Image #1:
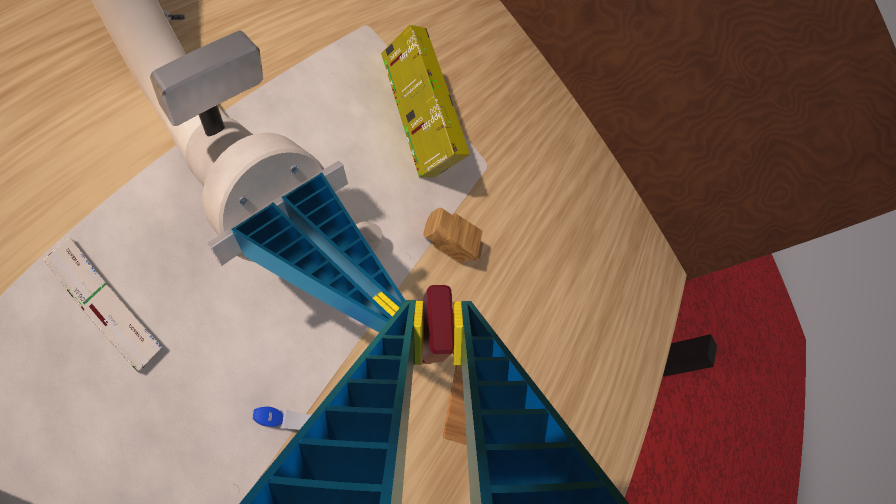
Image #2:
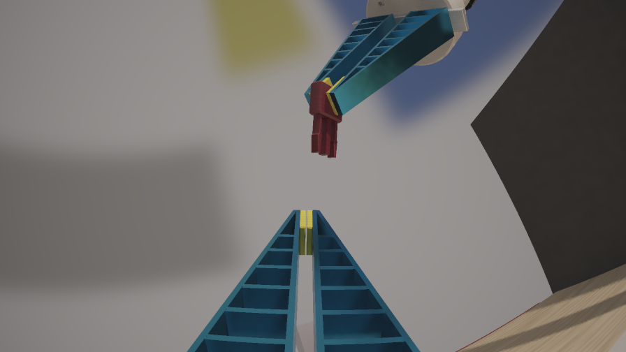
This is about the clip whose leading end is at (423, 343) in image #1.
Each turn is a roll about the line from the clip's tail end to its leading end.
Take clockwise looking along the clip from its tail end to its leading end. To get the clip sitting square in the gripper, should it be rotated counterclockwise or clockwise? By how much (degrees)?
4 deg clockwise
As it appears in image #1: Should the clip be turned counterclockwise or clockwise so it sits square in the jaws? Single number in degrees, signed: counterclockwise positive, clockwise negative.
-4
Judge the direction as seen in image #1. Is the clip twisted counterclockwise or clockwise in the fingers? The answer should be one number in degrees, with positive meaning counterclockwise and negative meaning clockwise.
4
